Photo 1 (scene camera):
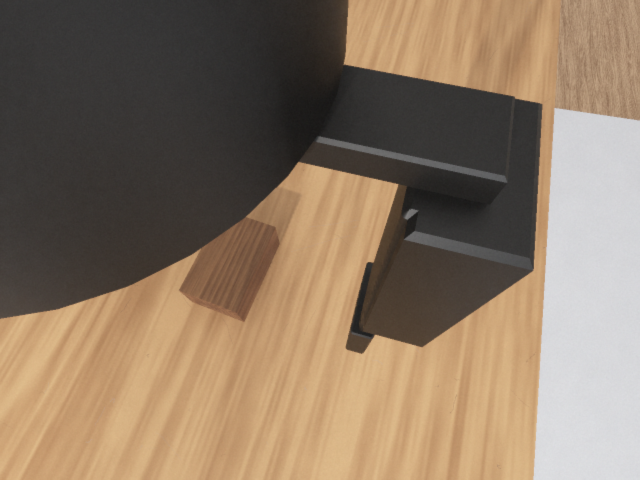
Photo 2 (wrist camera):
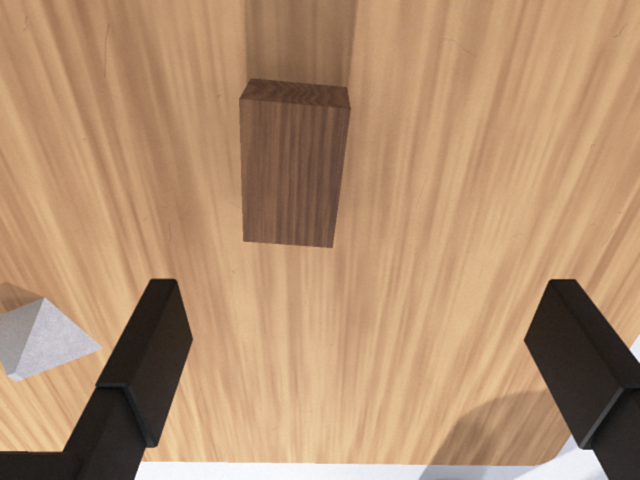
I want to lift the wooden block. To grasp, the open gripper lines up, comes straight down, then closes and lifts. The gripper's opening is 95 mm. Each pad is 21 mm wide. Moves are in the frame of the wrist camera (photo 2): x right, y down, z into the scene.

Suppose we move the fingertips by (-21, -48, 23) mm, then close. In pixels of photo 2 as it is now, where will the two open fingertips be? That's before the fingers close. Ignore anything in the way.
(147, 152) and (434, 152)

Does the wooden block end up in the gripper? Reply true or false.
true

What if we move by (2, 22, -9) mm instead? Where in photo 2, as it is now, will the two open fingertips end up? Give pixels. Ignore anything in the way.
(183, 405) and (561, 406)
